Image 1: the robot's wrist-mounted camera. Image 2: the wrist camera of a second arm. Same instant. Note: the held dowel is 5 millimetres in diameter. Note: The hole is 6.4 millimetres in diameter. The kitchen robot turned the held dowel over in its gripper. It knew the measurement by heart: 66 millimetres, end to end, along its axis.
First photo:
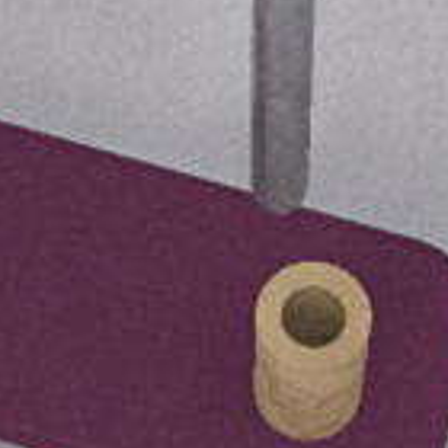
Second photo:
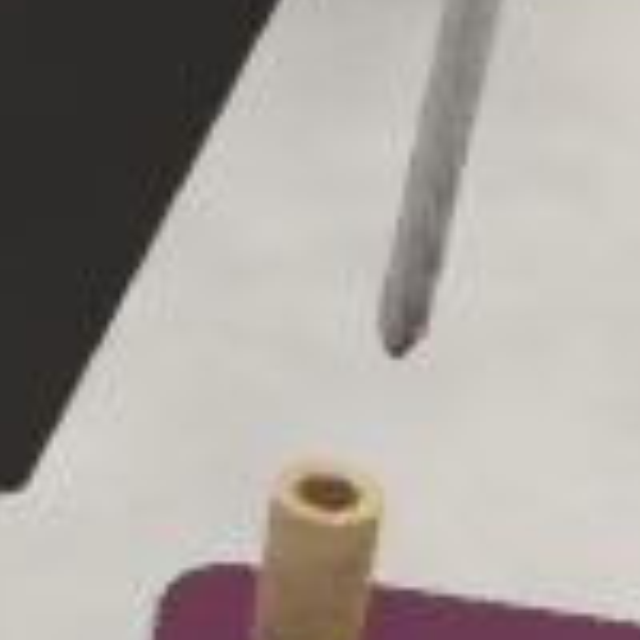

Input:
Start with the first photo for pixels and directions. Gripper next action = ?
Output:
Swing the held dowel's top 6.2 degrees closer to the camera, pivoting on its bottom. Shift the held dowel 0.38 cm right and 0.23 cm closer to the camera. Then guide it straight in.
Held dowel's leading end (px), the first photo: (279, 206)
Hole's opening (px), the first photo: (313, 315)
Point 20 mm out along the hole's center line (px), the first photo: (320, 222)
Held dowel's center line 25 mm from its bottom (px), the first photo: (283, 34)
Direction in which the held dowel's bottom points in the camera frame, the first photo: [-0.02, 0.67, 0.74]
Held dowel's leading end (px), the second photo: (396, 351)
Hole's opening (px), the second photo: (328, 492)
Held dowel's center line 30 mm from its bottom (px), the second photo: (454, 89)
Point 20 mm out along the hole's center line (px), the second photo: (355, 320)
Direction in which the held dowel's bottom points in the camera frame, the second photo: [-0.01, 0.76, 0.65]
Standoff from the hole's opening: 1.79 cm
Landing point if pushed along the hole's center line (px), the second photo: (370, 505)
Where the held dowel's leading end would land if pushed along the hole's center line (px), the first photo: (276, 290)
